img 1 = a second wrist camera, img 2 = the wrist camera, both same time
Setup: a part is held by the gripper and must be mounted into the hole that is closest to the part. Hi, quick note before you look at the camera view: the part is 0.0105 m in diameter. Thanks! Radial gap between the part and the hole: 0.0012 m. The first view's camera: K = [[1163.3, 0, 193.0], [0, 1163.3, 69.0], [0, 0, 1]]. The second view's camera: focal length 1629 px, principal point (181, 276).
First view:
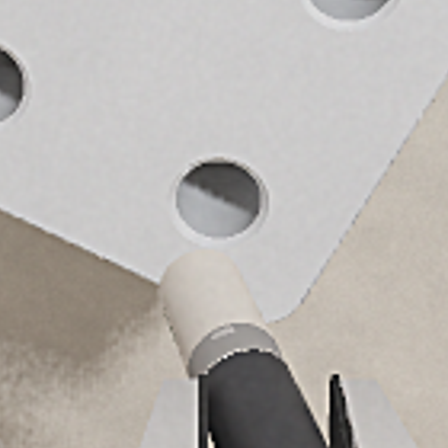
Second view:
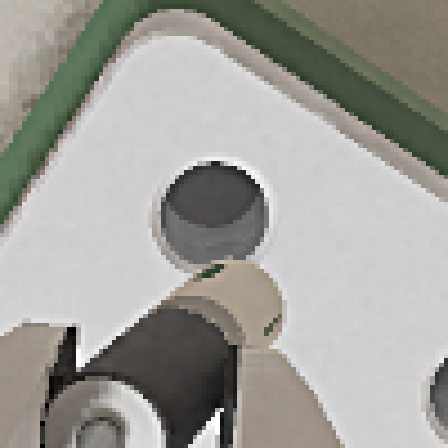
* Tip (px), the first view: (199, 285)
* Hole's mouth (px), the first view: (218, 203)
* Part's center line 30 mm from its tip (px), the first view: (265, 435)
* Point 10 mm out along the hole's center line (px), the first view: (216, 235)
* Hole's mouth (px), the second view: (214, 217)
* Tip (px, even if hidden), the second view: (234, 309)
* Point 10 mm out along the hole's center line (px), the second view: (216, 235)
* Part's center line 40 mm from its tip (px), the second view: (118, 424)
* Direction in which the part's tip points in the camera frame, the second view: [0.25, -0.20, 0.95]
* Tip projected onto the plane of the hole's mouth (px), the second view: (226, 246)
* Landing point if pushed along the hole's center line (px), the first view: (206, 183)
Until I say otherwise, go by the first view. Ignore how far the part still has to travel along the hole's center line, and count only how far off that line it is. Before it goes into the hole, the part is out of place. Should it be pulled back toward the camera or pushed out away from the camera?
Pushed out
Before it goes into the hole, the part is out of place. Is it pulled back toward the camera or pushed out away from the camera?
Pulled back
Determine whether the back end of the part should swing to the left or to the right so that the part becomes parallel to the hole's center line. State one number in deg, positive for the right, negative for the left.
-14.7
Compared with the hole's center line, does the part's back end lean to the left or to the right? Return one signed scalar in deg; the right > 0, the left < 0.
14.7
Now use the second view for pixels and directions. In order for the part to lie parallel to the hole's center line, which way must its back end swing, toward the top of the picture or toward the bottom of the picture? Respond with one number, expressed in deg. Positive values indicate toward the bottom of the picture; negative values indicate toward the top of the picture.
1.4
